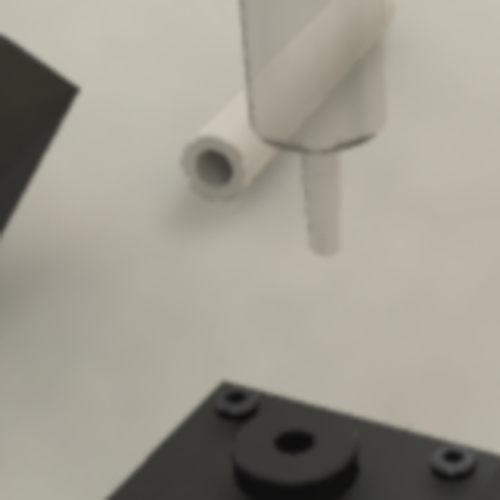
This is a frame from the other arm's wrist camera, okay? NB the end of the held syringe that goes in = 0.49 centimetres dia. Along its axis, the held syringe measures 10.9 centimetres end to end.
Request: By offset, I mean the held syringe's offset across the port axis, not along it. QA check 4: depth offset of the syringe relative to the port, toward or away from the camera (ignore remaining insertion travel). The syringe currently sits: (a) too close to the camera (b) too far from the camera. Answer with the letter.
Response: b

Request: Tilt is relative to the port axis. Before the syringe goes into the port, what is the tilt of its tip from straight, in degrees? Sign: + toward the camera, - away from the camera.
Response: -4°

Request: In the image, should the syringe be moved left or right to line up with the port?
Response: Left

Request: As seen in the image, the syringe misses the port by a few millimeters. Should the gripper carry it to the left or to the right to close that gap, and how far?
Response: To the left, 5.5 mm
